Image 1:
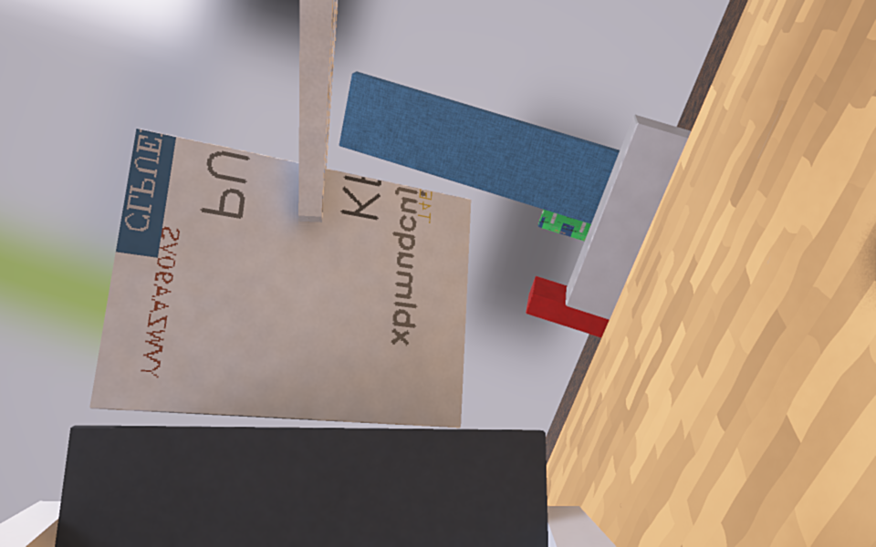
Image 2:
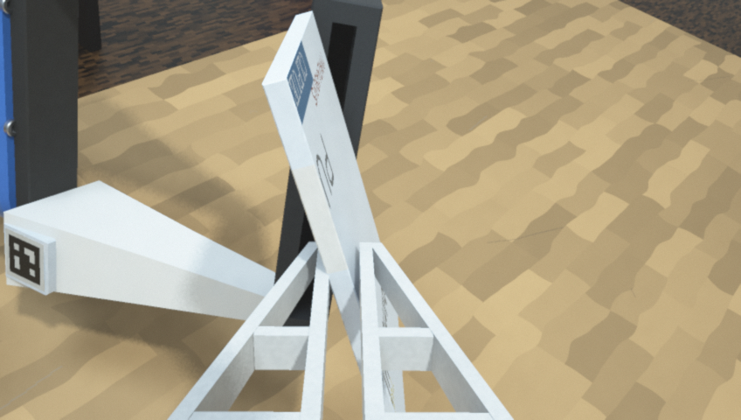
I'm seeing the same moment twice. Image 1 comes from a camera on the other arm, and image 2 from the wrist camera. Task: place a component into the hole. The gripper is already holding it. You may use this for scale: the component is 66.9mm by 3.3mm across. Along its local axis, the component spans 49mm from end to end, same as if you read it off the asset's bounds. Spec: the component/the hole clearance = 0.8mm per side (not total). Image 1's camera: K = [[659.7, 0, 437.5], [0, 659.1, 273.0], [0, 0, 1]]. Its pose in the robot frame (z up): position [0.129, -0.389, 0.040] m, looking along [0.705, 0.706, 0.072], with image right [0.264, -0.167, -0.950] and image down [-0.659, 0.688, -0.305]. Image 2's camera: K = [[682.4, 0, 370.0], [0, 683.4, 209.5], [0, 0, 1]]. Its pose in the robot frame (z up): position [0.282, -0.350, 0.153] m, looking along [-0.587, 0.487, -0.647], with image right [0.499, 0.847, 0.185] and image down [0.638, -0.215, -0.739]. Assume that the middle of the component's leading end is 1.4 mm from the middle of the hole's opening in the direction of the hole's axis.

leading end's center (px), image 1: (294, 419)
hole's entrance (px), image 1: (316, 427)
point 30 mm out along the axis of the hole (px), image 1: (324, 260)
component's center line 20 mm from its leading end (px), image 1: (305, 311)
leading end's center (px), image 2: (351, 169)
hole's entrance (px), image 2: (319, 185)
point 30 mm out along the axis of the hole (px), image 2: (311, 247)
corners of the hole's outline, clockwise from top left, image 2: (332, 22), (357, 26), (309, 320), (288, 317)
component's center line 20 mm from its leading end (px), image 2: (349, 211)
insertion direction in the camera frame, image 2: [-0.02, -0.40, 0.92]
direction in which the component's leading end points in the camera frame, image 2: [-0.01, -0.44, 0.90]
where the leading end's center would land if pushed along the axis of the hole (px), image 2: (351, 167)
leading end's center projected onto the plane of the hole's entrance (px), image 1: (293, 427)
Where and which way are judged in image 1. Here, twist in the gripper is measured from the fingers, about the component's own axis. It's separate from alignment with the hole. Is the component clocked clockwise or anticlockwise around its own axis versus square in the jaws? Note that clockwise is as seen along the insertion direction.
anticlockwise
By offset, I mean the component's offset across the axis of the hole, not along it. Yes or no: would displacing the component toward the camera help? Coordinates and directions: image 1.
Yes
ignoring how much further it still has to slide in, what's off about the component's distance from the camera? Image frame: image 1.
it's too far
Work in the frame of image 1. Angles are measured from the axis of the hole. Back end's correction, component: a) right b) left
b
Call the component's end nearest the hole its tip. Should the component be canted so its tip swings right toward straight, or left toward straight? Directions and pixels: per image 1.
Right
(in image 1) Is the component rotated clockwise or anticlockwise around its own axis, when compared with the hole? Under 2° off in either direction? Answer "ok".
anticlockwise
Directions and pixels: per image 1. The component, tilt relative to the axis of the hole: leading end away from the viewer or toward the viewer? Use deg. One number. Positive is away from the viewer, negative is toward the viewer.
1
